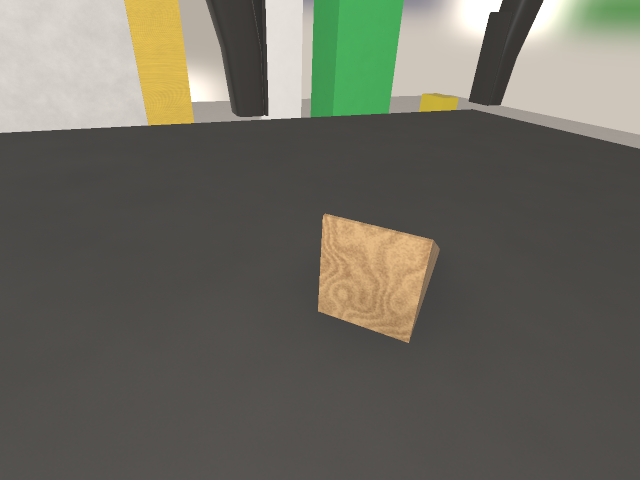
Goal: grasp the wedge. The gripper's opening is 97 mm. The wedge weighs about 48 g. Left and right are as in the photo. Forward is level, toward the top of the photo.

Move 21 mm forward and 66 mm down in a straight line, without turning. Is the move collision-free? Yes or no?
Yes
